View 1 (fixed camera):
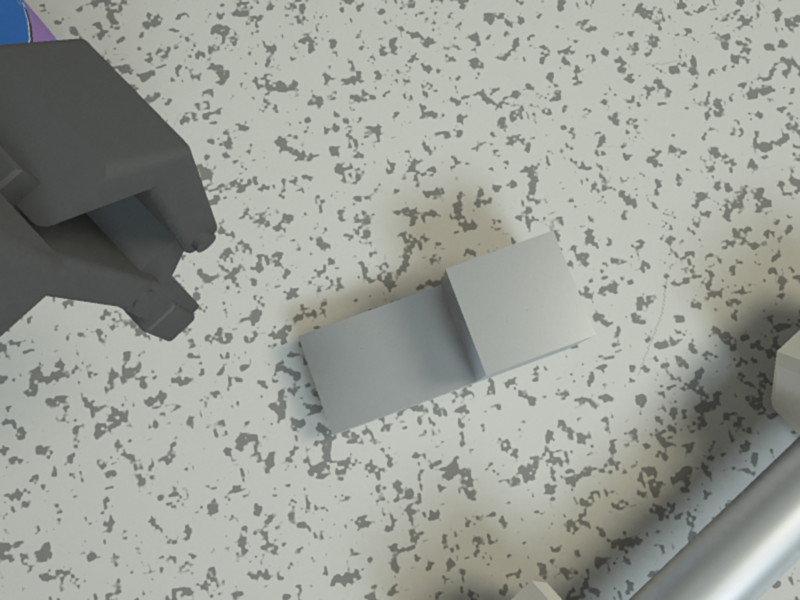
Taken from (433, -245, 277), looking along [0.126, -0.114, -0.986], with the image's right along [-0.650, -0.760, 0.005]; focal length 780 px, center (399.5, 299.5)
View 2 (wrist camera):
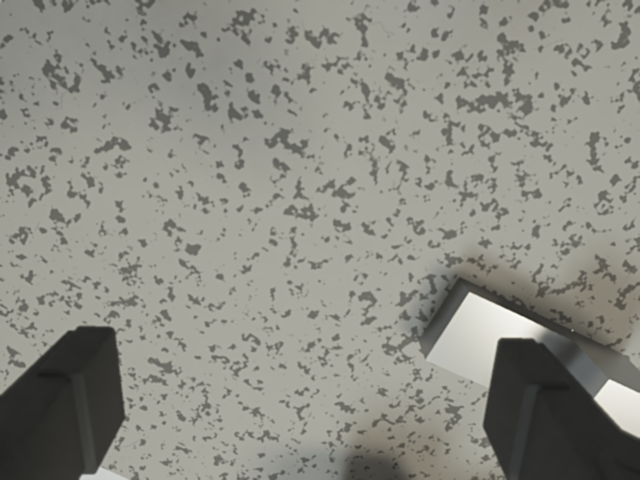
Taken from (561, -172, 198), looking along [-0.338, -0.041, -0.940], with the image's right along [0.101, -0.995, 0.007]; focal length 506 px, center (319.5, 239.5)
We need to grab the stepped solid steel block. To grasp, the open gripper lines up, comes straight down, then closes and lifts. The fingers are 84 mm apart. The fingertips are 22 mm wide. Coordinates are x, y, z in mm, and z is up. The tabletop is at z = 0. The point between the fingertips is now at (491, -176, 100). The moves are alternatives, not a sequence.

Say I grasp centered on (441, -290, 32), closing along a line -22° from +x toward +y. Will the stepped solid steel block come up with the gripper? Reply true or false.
true

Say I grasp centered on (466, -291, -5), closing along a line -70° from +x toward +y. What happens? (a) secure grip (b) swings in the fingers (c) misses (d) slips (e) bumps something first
e

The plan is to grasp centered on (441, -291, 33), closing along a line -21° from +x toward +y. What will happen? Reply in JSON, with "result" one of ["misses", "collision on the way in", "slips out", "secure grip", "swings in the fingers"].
{"result": "secure grip"}

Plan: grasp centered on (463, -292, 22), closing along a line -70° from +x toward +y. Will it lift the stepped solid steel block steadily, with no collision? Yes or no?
No

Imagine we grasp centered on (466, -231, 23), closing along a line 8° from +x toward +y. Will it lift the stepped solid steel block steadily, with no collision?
No.

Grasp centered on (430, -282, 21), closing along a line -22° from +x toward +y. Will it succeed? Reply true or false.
true

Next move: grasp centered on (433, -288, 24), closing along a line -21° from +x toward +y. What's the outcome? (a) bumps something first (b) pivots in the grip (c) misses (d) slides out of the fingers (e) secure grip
e

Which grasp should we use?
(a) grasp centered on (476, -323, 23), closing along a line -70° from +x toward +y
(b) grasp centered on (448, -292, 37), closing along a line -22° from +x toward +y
(b)

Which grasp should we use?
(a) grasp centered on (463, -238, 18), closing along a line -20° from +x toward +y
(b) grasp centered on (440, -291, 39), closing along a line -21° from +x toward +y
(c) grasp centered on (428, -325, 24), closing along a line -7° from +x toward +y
(b)

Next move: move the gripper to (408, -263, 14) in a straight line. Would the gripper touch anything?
Yes

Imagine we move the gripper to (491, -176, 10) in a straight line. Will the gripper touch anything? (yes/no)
no
